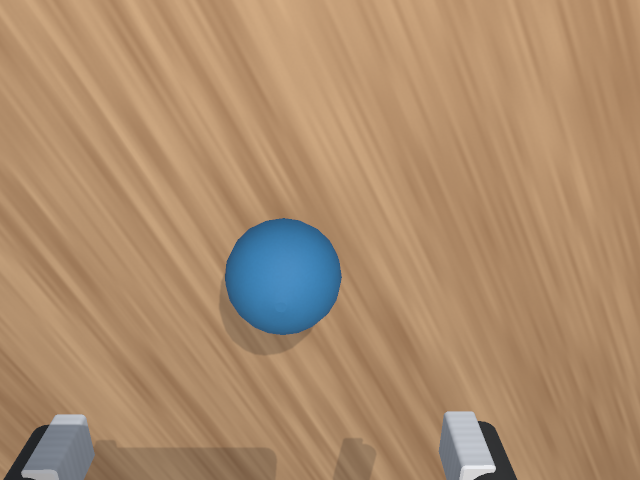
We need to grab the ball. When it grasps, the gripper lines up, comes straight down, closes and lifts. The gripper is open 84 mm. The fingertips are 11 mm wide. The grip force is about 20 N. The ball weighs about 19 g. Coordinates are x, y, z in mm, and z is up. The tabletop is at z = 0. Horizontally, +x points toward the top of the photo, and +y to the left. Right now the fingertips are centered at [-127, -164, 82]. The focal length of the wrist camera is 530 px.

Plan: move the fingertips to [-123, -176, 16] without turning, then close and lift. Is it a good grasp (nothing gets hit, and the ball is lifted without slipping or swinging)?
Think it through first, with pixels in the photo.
Open fingertips: [194, 282] and [434, 282]
Their height above the table: 16 mm
Way in: clear.
The fingers overlap it by 23 mm from their tips.
Width at the pads: 39 mm
Once gripped, the pads press on it head-on.
Weight: about 19 g
Center of mass: [283, 275], 4 mm horizontally from the middle of where it's gripped
The pads can hold that.
Answer: Yes.

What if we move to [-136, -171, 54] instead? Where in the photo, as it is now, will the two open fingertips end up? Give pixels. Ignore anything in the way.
[156, 385] and [440, 383]
